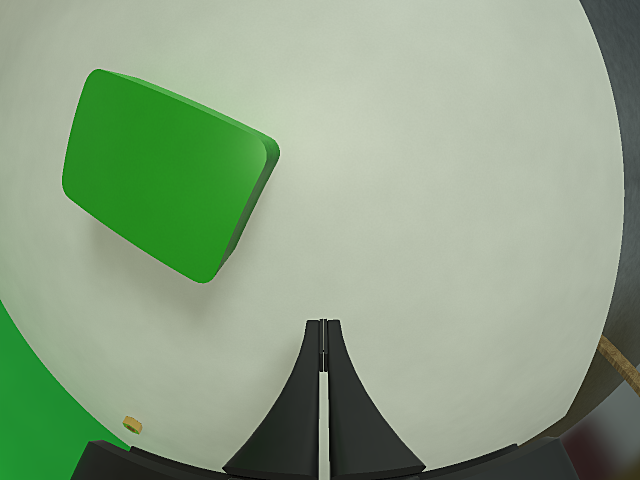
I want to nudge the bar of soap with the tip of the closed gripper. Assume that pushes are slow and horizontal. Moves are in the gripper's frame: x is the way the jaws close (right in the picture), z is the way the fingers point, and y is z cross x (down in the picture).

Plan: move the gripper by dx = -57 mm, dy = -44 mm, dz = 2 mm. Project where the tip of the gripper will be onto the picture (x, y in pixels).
(177, 231)

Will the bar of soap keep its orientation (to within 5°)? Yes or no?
No

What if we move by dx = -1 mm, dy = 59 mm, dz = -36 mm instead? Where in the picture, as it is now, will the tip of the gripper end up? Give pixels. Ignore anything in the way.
(322, 455)

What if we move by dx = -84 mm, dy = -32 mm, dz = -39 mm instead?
(76, 312)

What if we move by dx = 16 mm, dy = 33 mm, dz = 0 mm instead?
(354, 373)

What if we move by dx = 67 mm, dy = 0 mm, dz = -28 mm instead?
(490, 360)

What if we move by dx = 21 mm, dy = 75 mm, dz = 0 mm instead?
(358, 411)

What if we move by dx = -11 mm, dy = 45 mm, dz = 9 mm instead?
(304, 374)
